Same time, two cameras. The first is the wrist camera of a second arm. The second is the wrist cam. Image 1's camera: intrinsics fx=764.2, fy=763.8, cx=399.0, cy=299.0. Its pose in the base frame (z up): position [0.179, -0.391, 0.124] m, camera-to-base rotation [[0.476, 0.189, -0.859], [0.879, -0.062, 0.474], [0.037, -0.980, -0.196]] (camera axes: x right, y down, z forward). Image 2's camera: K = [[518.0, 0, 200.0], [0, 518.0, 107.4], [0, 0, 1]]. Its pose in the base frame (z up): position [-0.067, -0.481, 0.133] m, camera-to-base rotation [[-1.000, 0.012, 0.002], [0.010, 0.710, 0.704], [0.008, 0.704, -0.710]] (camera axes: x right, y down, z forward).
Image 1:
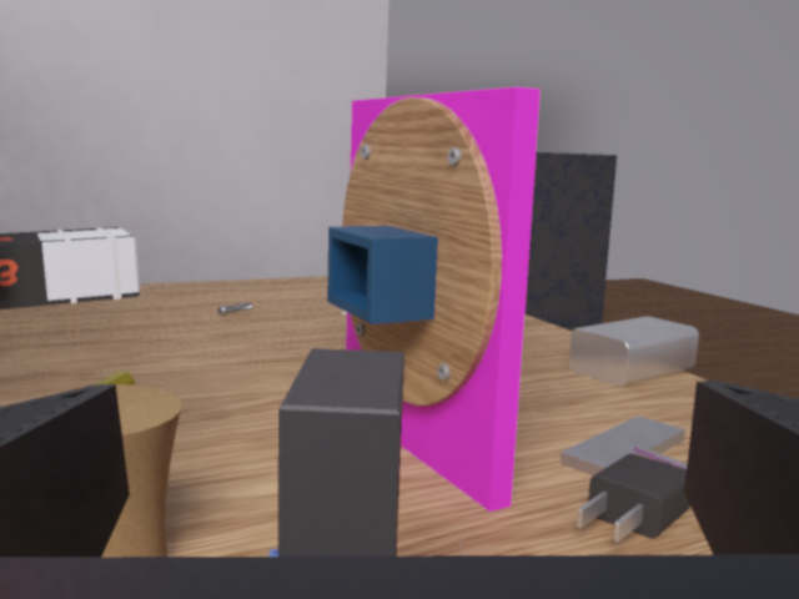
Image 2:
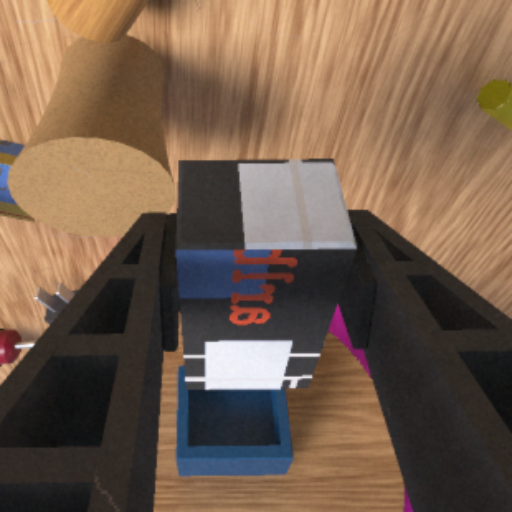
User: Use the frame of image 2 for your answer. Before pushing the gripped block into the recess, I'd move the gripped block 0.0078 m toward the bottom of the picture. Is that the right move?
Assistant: No. That move goes the wrong way. Swing the gripped block's back end 2 degrees toward the bottom of the picture, pivoting on its tip. Shift the gripped block 0.0078 m toward the top of the picture. Then guide it straight in.
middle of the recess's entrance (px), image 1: [348, 273]
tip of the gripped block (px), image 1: [130, 260]
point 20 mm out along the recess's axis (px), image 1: [298, 275]
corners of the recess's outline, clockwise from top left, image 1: [331, 237], [368, 248], [366, 311], [330, 294]
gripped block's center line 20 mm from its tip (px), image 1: [63, 265]
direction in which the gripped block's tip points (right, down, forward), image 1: [0.88, -0.10, 0.46]
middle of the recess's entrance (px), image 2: [232, 409]
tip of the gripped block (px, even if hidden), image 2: [244, 349]
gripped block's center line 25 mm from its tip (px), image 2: [249, 299]
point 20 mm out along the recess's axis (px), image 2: [234, 391]
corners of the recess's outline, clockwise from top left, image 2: [188, 375], [273, 374], [280, 445], [187, 446]
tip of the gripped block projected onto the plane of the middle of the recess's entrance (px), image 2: [233, 433]
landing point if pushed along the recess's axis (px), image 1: [349, 252]
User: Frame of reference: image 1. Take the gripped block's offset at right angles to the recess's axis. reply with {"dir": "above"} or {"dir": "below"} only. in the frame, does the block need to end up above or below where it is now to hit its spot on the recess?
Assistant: {"dir": "below"}
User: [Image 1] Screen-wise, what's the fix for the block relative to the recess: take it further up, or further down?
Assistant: Take it further down on the screen.
